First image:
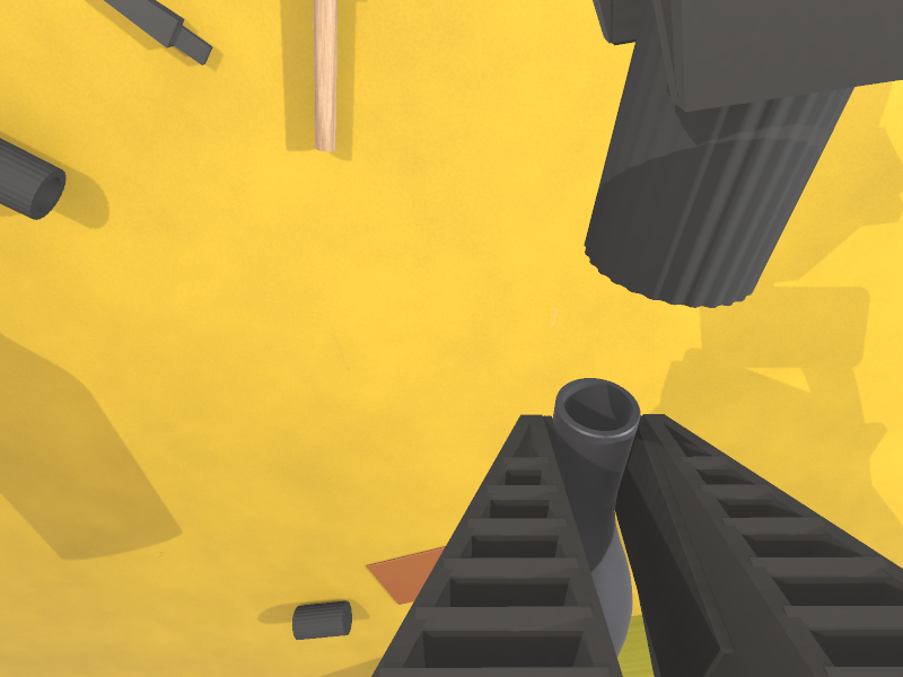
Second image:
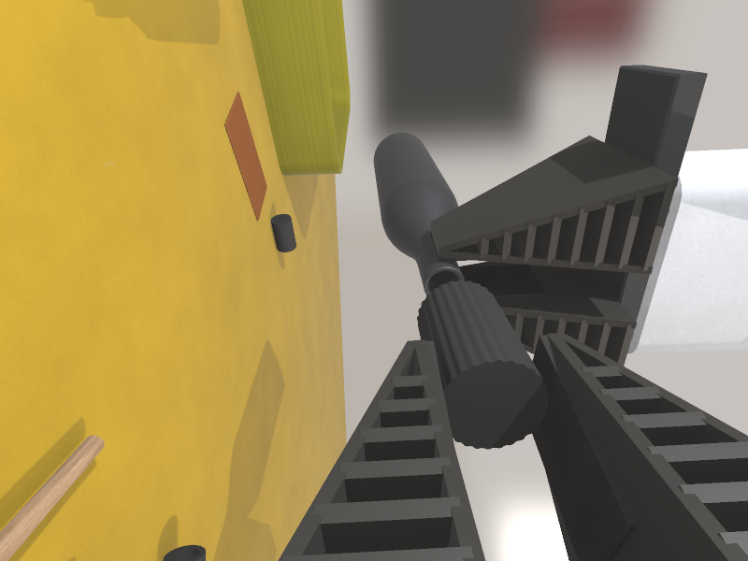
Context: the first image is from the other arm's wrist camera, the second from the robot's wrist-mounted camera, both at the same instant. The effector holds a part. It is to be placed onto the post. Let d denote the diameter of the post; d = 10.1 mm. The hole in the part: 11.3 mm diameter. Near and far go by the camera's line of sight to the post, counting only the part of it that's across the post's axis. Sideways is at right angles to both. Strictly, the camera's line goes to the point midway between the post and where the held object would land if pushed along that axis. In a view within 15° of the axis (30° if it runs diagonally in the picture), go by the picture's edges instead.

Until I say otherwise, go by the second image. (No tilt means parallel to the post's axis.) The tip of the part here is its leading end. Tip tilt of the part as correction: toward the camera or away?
As correction, the tip should be tilted 5° toward the camera.

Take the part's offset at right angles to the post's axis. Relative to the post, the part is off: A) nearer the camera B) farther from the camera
A

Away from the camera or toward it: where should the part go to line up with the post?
Away from it
